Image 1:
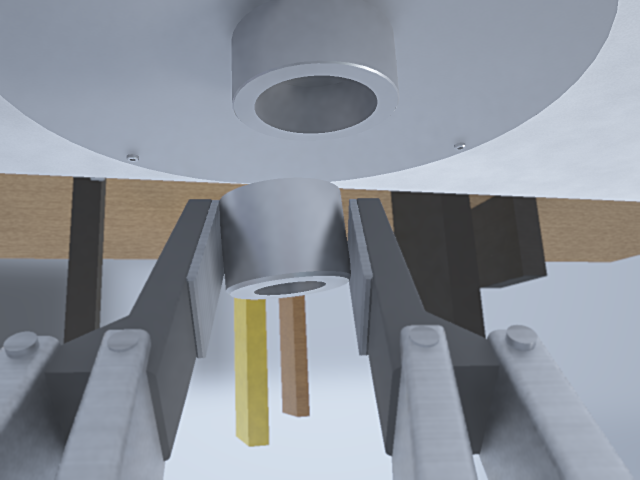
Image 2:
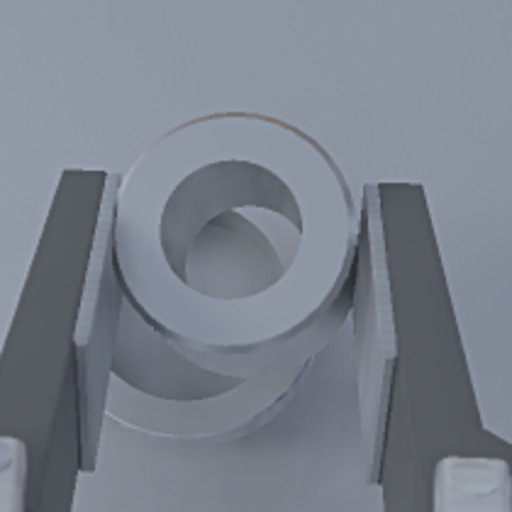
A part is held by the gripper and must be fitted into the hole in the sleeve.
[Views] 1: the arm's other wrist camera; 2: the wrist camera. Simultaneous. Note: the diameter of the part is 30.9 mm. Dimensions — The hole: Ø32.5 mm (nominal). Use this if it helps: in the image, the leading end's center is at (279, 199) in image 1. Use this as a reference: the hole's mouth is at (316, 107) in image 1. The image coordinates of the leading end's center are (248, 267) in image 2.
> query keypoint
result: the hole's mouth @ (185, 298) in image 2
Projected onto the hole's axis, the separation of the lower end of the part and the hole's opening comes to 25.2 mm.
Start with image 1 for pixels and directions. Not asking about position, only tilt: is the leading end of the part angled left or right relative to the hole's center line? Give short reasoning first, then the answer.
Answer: Leading end at (279, 199)
20 mm back along its center line: (288, 277)
If it were straight, that would be at (282, 277)
The difference has a component of 6.3 px right
At about 4.09 px/mm, that's 6.3 / 4.09 = 1.5 mm
Its tail end leans asin(1.5 / 20) = 4° that way, so its leading end points left
=> Left
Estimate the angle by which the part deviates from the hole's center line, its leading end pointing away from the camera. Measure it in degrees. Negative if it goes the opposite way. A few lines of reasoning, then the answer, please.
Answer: If it were straight, the part would be seen about 72° from end-on
It's seen about 72° from end-on
Its tail end leans 72 - 72 = 0°
=> 0
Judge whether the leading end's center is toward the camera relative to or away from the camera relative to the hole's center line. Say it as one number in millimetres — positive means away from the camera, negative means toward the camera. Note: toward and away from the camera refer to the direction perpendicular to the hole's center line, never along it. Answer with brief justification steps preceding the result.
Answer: Leading end at (279, 199), hole at (316, 107)
Gap along the axis ≈ 25.2 mm
Pushed straight in, it lands at (276, 108)
Its miss has a component of 0.3 px toward the camera
Scale that way ≈ 1.76 px/mm
Offset = 0.3 / 1.76 = 0.2 mm
=> -0.2
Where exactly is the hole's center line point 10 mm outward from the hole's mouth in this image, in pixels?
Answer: (317, 142)
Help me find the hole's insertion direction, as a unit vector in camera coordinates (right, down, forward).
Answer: [-0.05, -0.97, 0.23]
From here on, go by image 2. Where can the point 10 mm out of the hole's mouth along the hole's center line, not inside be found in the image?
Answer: (181, 285)
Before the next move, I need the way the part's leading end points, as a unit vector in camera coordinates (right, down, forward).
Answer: [0.12, 0.22, 0.97]
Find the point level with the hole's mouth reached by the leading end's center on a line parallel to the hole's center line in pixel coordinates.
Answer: (250, 301)
